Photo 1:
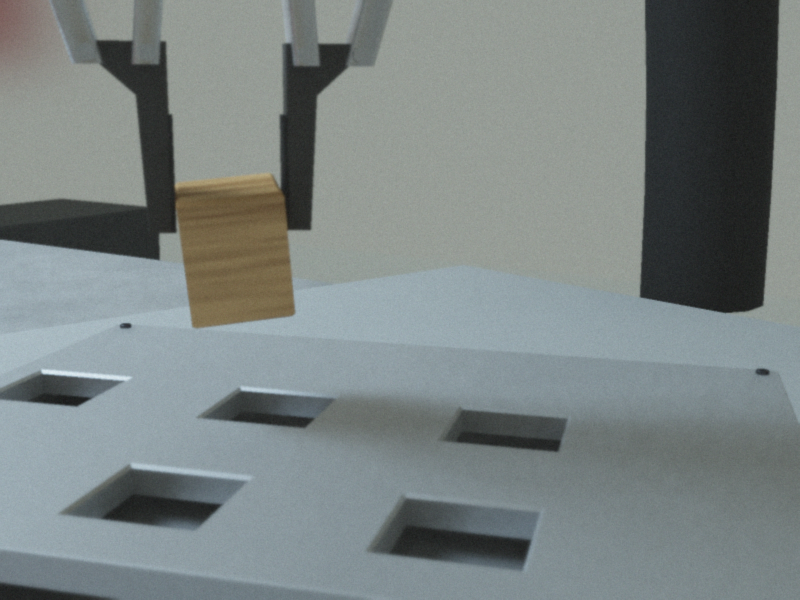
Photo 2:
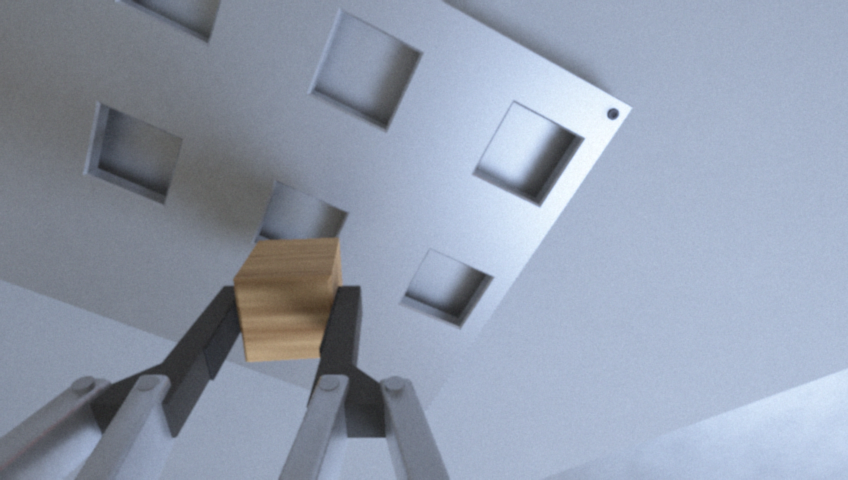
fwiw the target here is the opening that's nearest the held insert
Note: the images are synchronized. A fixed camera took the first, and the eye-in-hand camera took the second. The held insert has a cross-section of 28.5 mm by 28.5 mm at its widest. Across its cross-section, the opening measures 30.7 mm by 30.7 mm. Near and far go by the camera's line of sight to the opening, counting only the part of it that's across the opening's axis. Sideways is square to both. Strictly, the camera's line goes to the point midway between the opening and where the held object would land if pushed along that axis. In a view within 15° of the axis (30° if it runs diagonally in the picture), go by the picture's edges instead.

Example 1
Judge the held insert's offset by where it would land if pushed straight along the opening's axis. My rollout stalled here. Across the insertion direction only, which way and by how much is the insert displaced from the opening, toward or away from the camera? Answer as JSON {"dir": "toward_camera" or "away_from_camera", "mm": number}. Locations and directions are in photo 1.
{"dir": "away_from_camera", "mm": 4.6}
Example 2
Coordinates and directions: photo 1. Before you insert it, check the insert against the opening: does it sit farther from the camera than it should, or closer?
Farther
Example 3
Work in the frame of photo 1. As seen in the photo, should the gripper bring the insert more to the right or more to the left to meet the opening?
It should bring it more to the right.
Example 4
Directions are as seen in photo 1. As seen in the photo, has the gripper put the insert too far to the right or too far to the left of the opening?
It has put it too far to the left.
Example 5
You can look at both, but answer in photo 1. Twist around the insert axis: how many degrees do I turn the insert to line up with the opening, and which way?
26°, clockwise
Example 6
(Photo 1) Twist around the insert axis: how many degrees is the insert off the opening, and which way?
26°, counterclockwise
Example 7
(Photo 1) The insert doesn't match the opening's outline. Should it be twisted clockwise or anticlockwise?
clockwise
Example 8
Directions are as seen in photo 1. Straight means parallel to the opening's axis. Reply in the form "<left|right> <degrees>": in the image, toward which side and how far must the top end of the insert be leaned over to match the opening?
right 5
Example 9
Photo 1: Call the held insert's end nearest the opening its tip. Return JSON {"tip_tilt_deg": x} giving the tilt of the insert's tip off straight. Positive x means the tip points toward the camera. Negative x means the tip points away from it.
{"tip_tilt_deg": -7}
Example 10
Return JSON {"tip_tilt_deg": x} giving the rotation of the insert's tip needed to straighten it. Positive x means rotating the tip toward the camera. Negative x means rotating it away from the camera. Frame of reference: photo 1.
{"tip_tilt_deg": 7}
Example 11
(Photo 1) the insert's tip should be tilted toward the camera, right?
yes
